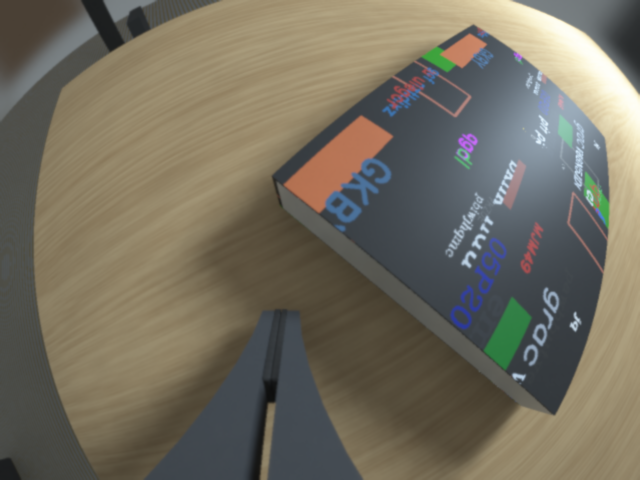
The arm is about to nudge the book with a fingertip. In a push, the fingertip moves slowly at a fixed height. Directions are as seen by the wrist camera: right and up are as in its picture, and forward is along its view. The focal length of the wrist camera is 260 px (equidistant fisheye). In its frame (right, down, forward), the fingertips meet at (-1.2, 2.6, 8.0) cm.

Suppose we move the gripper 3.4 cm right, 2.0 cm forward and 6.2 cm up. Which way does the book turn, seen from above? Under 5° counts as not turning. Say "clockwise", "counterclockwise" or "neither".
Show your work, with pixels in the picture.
The push goes from (282, 321) to (374, 152).
In the picture, it goes mostly up.
The center of mass is at (521, 149). Projected to the push's height, it's at (514, 156).
The push's line passes left of the center of mass.
Pushing up, left of the center of mass, turns it clockwise.
Answer: clockwise
